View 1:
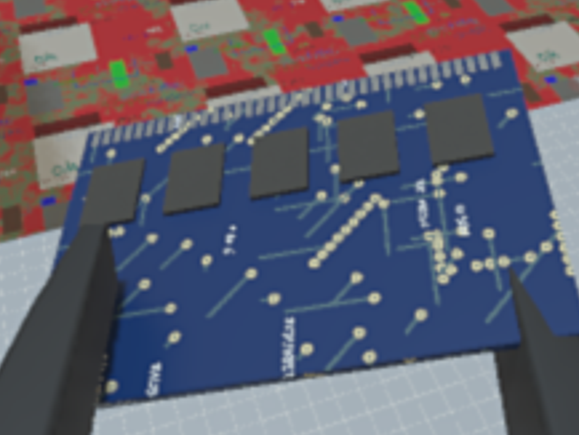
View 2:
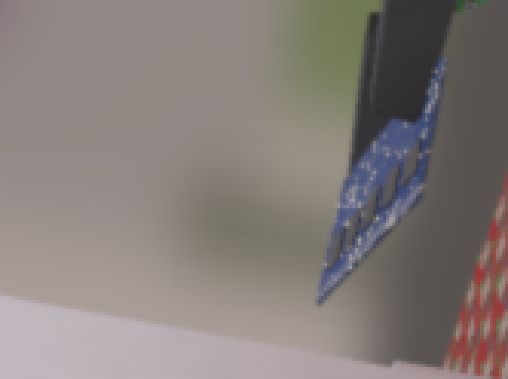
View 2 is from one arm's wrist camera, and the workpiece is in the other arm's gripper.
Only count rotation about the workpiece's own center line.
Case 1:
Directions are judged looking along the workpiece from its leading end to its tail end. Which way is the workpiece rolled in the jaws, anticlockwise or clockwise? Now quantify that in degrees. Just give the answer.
16° clockwise
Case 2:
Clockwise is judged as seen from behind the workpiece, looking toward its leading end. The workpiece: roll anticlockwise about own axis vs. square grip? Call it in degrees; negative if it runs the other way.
16
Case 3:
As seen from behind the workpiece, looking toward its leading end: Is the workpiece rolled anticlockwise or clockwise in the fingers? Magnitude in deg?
16° anticlockwise
